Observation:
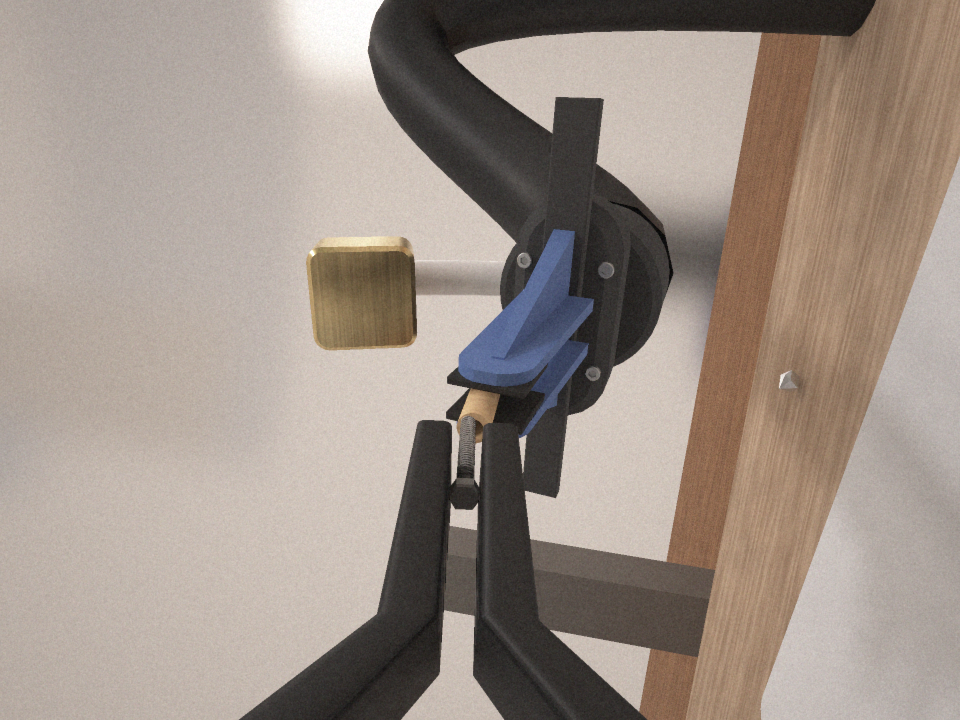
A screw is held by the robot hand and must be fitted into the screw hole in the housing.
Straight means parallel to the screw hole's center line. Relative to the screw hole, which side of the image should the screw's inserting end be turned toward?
Right
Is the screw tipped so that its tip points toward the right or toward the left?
Its tip points toward the left.
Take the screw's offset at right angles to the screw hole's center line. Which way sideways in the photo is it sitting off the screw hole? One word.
left
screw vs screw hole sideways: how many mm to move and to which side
1.3 mm, right
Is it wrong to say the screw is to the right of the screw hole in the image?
Yes
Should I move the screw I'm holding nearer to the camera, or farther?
I should move it farther.
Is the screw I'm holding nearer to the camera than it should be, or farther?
It's nearer than it should be.
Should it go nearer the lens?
No
